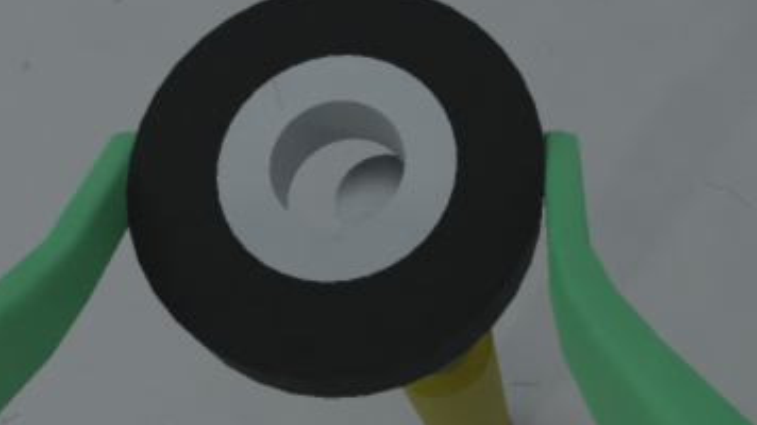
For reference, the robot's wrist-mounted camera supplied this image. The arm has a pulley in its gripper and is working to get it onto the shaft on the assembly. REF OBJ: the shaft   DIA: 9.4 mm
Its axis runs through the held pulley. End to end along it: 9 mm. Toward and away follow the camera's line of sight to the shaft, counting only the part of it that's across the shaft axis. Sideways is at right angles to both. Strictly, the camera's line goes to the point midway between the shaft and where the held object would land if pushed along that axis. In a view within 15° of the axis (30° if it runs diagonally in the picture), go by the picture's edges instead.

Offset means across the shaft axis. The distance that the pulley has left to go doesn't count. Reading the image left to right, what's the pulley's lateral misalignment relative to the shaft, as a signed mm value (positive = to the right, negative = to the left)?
-2.7 mm
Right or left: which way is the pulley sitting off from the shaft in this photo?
left
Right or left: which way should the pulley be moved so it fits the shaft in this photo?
right
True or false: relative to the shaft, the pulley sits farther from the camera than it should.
True
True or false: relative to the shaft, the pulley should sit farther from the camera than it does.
False
